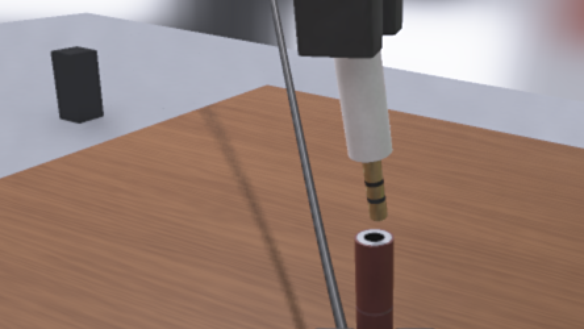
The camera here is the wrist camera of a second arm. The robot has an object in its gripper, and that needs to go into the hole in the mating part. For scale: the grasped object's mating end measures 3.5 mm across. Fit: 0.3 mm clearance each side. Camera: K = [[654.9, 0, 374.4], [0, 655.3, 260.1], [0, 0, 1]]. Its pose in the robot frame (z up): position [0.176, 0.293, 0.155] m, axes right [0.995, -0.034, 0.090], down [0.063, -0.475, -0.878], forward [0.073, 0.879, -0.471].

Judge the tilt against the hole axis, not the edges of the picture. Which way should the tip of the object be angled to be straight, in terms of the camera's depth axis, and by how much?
Toward the camera, 6.6°

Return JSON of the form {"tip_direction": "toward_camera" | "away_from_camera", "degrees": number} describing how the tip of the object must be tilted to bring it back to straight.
{"tip_direction": "toward_camera", "degrees": 6.6}

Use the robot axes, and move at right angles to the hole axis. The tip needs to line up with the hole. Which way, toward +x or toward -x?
-x

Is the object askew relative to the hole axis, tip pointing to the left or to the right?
Right

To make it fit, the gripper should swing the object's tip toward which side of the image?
Left

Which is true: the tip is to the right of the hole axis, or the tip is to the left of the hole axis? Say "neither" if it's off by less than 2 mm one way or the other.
neither

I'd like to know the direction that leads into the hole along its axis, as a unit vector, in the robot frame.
[0.09, 0.01, -1.00]

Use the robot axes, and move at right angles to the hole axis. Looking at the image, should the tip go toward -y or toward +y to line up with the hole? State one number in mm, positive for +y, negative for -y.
0

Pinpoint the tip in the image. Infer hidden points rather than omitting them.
(379, 218)

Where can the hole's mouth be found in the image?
(374, 237)

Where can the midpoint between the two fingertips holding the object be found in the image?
(355, 40)

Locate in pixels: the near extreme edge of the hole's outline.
(374, 242)

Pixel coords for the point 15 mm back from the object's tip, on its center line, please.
(369, 146)

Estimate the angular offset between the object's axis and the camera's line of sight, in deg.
58.5

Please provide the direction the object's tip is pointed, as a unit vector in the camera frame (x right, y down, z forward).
[0.12, 0.81, 0.58]

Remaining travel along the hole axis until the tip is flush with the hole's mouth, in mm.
4 mm

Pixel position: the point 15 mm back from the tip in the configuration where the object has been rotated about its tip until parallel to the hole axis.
(379, 142)
